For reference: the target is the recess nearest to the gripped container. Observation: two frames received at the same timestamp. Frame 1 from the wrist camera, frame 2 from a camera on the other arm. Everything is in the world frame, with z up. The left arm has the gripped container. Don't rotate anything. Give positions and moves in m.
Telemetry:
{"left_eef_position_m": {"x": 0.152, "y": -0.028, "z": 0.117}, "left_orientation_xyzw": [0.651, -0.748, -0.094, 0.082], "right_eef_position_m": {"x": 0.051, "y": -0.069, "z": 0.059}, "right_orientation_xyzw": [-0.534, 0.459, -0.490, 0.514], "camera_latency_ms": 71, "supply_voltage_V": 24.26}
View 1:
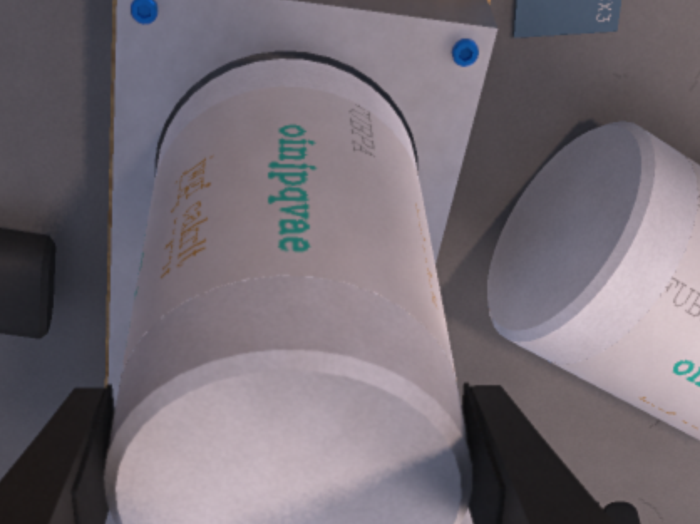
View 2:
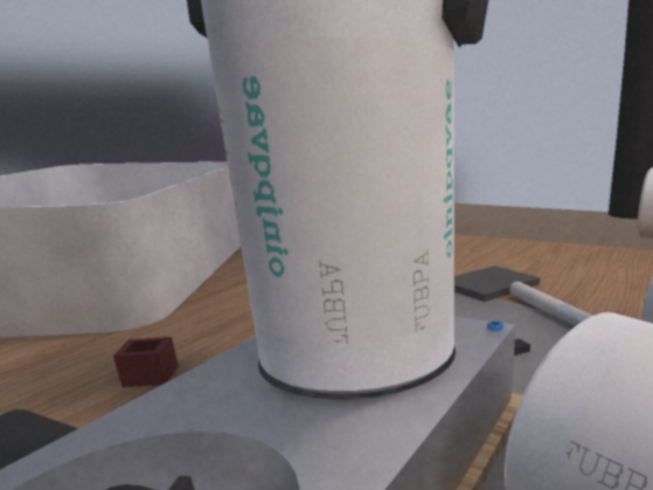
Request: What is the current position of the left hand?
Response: {"x": 0.152, "y": -0.028, "z": 0.117}
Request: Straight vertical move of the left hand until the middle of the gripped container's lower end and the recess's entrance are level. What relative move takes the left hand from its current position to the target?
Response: {"x": 0.000, "y": 0.000, "z": 0.000}
